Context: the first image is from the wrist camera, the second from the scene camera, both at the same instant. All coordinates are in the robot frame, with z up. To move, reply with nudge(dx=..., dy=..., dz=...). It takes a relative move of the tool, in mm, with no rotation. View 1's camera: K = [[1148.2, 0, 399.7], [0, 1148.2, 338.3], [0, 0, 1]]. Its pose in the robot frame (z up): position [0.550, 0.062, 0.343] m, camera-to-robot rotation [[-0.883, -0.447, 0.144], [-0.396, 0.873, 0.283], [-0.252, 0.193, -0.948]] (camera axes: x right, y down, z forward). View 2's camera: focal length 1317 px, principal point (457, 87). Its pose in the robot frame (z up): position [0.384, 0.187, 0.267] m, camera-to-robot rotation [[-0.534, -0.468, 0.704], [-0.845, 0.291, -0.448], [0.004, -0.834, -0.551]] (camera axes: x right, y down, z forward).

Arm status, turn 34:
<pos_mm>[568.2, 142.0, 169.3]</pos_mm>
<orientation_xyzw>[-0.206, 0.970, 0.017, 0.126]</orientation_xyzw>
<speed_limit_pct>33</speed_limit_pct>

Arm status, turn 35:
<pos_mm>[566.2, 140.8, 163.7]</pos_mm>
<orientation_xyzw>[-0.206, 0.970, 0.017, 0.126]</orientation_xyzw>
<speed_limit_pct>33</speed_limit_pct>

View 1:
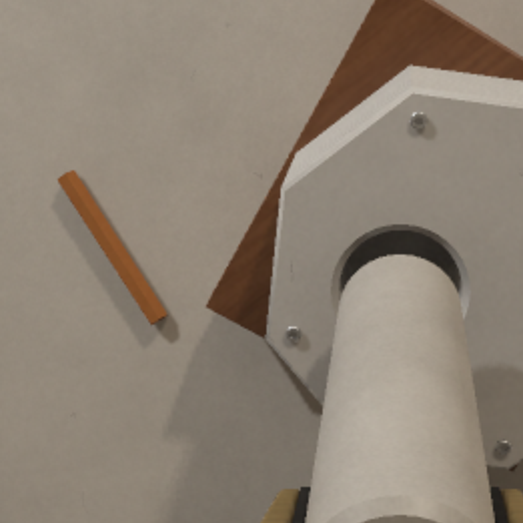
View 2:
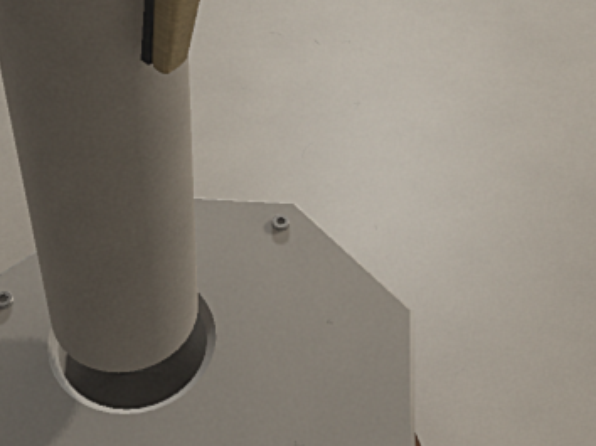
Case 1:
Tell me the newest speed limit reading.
33%
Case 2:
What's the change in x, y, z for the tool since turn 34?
[-2.0, -1.2, -5.6]
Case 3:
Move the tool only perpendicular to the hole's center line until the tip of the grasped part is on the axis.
nudge(dx=0.3, dy=-1.0, dz=0.1)
